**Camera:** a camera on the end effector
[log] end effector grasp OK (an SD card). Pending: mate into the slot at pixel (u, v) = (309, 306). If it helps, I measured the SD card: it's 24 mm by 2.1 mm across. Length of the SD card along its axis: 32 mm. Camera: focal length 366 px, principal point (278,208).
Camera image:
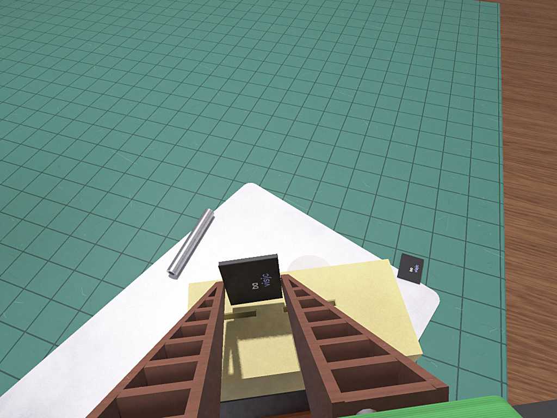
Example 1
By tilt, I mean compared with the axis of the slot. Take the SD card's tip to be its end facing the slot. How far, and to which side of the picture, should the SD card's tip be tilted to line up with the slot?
3° to the left

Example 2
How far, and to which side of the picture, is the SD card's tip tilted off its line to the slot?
3° to the right

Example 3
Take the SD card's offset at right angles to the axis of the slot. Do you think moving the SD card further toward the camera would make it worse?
No

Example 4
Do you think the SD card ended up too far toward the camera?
No

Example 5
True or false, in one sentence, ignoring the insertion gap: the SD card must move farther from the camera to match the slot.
False, it must not move farther from the camera.

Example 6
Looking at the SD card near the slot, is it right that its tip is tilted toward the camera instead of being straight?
Yes

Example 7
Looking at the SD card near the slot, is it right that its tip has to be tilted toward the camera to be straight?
No

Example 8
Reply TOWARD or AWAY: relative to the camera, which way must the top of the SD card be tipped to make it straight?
TOWARD

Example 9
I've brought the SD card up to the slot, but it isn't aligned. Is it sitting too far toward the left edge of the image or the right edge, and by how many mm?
The left edge, 24 mm

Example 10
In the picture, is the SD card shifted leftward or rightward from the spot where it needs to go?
It's shifted leftward.

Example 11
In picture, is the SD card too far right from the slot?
No
